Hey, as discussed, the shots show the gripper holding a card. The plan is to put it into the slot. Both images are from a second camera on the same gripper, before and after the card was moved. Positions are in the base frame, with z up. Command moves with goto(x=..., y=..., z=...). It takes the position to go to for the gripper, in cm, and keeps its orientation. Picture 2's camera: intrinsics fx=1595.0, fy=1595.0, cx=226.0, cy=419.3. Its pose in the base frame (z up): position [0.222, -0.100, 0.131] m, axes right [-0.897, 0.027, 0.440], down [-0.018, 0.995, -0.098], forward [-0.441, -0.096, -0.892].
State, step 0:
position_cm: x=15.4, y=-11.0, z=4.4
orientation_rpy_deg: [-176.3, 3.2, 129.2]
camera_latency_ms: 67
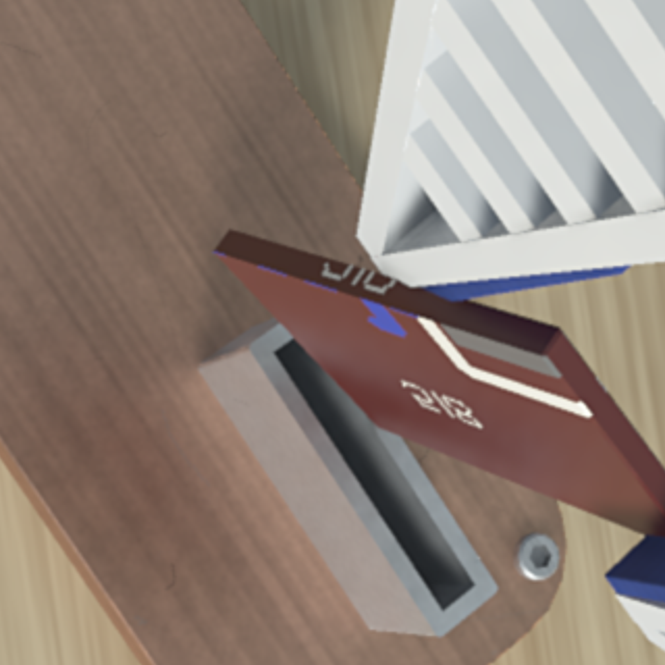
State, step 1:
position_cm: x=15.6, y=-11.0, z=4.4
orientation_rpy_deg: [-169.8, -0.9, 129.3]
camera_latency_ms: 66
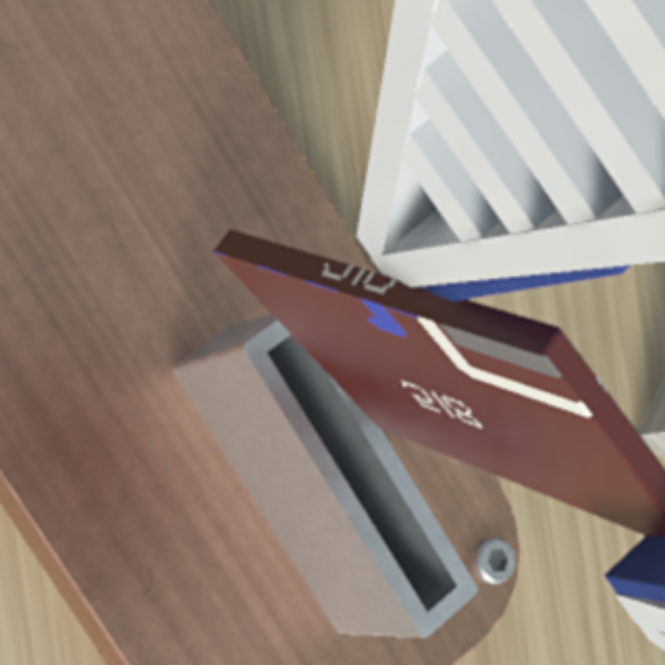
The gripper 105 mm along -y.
goto(x=15.6, y=-21.5, z=4.4)
